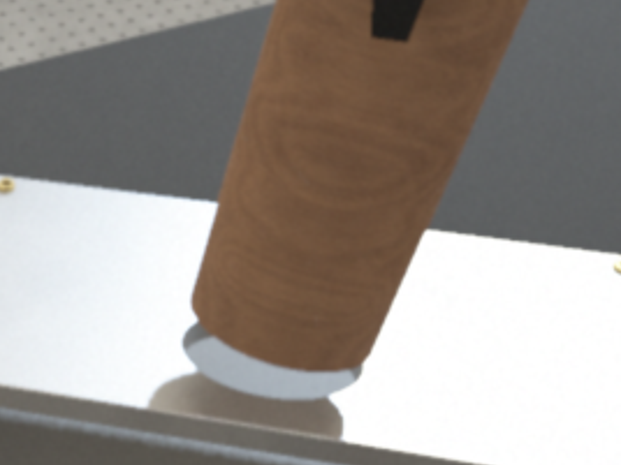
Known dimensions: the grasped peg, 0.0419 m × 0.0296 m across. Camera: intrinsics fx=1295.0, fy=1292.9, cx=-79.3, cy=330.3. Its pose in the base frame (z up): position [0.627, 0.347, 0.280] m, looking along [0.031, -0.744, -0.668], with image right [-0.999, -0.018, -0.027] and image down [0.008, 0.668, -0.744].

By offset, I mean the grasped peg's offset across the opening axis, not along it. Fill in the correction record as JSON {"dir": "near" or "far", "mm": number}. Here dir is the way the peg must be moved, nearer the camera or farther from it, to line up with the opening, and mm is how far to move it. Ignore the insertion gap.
{"dir": "far", "mm": 4.3}

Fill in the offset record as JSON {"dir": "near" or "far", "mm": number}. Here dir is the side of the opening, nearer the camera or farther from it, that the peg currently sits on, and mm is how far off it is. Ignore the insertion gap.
{"dir": "near", "mm": 4.3}

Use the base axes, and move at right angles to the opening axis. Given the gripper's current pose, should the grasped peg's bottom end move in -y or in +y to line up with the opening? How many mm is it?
-y, 4.2 mm

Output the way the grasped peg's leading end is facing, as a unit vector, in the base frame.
[0.10, -0.03, -0.99]

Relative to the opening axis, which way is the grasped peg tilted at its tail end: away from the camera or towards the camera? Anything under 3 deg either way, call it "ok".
ok

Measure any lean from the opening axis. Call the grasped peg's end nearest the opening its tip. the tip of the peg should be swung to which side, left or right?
right

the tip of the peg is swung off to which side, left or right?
left

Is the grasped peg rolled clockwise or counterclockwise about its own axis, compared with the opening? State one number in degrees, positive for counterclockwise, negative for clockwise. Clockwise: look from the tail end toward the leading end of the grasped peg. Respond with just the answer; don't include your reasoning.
-6

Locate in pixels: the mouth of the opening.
(271, 353)

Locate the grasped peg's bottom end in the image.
(279, 325)

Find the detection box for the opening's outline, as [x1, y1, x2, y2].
[180, 310, 363, 399]

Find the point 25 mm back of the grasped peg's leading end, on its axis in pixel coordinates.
(310, 240)

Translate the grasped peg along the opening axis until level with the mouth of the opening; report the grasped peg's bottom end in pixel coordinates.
(270, 365)

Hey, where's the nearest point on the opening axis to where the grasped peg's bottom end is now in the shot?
(279, 313)
